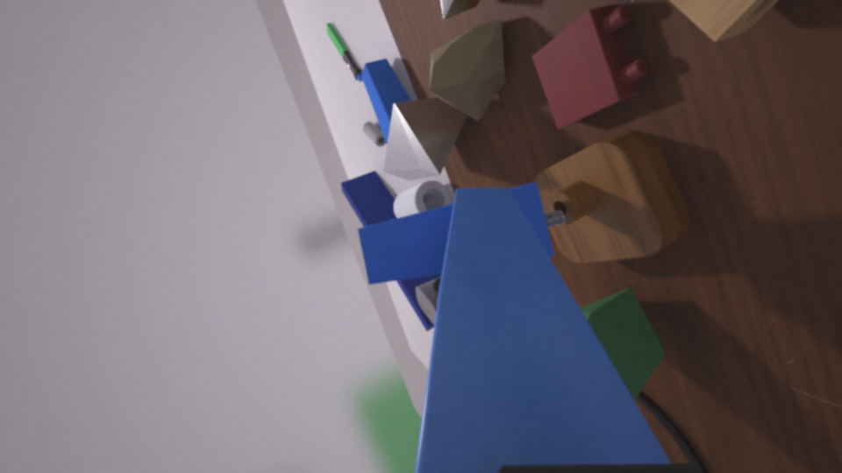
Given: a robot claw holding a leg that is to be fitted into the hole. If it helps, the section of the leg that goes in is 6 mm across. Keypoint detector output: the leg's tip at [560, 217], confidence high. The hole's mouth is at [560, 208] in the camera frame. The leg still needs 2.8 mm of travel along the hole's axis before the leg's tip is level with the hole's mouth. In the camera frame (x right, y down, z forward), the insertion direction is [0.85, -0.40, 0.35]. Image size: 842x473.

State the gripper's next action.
Swing the leg's back end 14.3° toward the bottom of the picture and 8.2° to the near side, pivoting on its tip. Shift the leg 0.32 cm toward the top of the picture and 0.10 cm to the far side. Then guide it straight in.

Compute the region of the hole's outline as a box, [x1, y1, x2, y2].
[553, 201, 566, 216]

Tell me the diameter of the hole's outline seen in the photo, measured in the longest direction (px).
17

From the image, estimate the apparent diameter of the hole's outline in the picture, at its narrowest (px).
12

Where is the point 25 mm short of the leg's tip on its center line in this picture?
[502, 229]

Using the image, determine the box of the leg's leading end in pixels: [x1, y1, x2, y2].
[556, 210, 564, 224]

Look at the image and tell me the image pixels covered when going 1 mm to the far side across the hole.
1.8

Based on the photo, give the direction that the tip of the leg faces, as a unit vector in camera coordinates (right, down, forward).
[0.96, -0.20, 0.18]

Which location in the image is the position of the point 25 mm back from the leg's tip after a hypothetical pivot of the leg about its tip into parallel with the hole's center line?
[512, 242]

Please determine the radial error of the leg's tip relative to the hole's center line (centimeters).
0.33
